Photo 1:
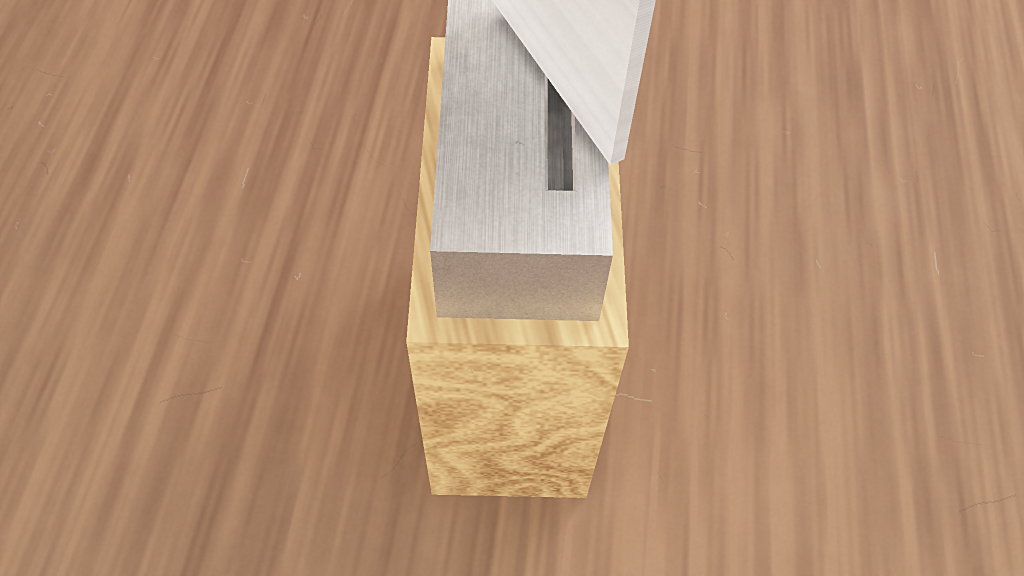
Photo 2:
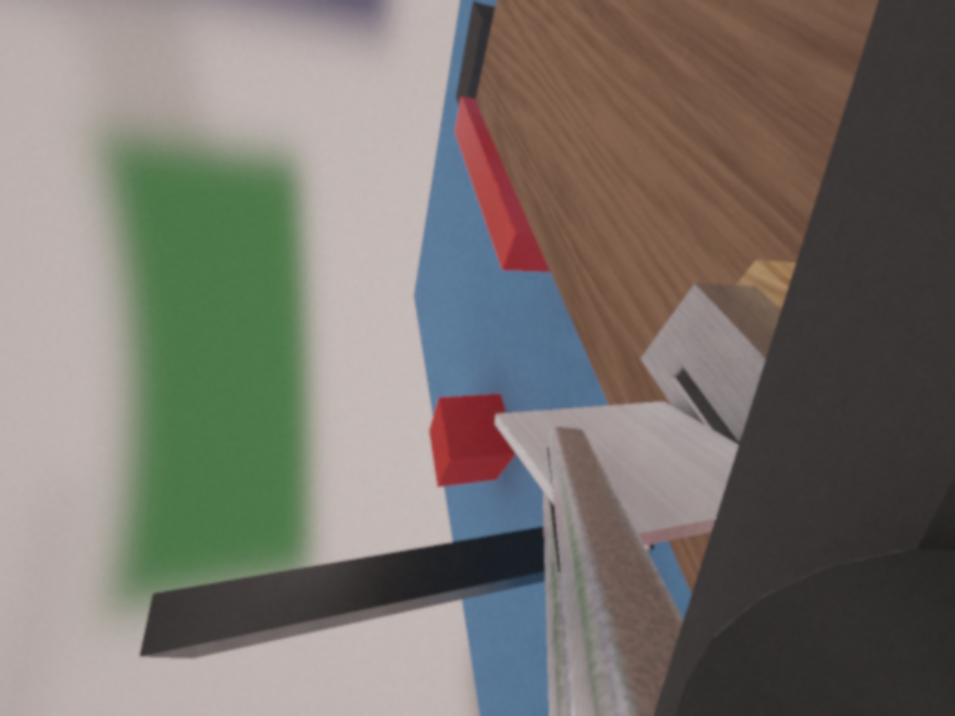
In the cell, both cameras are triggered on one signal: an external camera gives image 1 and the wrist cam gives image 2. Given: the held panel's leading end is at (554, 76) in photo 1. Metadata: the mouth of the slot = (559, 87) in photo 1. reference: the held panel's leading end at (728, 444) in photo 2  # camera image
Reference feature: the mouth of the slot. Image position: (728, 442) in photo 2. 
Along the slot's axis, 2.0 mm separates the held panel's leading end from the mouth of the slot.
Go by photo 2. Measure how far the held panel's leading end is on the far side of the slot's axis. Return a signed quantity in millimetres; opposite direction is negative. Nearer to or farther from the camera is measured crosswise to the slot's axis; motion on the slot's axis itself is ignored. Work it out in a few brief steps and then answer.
Photo 2: leading end at (728, 444), slot at (728, 442)
Photo 1: leading end at (554, 76), slot at (559, 87)
Let g be the gap along the axis, d the offset away from photo 2's camera, and s the offset downward in photo 2
s ≈ 0.7 mm
In photo 2 it looks 0.2 mm out along the axis: 0.67 g + 0.75 d = 0.2
In photo 1 it looks 2.2 mm out along the axis: 0.68 g - 0.26 d + 0.68 s = 2.2
Solving: g = 2.0 mm, d = -1.5 mm
So: -1.5
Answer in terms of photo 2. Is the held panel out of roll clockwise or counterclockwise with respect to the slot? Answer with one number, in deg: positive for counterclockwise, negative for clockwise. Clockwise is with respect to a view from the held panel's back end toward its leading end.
+28
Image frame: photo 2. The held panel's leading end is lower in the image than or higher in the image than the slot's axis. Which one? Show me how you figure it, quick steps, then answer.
Leading end at (728, 444), slot at (728, 442)
Gap along the axis ≈ 2.0 mm
Pushed straight in, it lands at (733, 443)
Its miss has a component of 2.3 px down in the image
Scale that way ≈ 3.59 px/mm
Offset = 2.3 / 3.59 = 0.6 mm
So: lower
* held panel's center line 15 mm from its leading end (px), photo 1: (559, 23)
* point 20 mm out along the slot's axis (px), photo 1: (565, 16)
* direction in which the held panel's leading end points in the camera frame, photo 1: [-0.02, 0.51, 0.86]
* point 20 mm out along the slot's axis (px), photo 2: (673, 448)
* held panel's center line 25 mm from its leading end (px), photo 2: (657, 453)
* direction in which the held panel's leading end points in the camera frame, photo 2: [0.95, -0.03, 0.31]
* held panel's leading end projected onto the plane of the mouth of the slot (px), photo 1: (554, 82)
